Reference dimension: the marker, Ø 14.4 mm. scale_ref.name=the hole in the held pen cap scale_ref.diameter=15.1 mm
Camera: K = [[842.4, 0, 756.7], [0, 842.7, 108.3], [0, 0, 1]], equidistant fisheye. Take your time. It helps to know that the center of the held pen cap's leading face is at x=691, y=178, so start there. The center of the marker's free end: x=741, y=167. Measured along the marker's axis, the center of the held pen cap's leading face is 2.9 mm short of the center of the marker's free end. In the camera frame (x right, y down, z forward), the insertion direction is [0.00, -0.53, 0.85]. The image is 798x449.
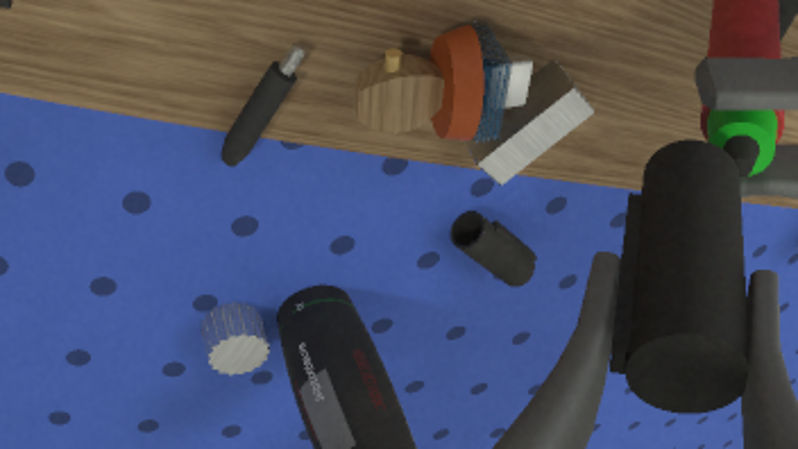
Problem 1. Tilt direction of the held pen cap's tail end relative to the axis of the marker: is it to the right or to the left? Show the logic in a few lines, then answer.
Leading end at x=691, y=178
30 mm back along its center line: x=689, y=290
If it were straight, that would be at x=679, y=290
The difference has a component of 9.3 px to the right
At about 6.27 px/mm, that's 9.3 / 6.27 = 1.5 mm
Its tail end leans asin(1.5 / 30) = 3° that way, so its leading end points to the left
Answer: right

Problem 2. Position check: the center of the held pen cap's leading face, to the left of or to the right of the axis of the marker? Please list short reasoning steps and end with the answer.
Leading end at x=691, y=178, marker at x=741, y=167
Gap along the axis ≈ 2.9 mm
Pushed straight on, it lands at x=692, y=169
Its miss has a component of 48.6 px to the left
Scale that way ≈ 5.26 px/mm
Offset = 48.6 / 5.26 = 9.2 mm
Answer: left
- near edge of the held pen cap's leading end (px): x=693, y=138
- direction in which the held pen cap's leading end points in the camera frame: [-0.05, -0.53, 0.85]
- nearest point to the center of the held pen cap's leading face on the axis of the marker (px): x=741, y=177
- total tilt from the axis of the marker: 3 deg
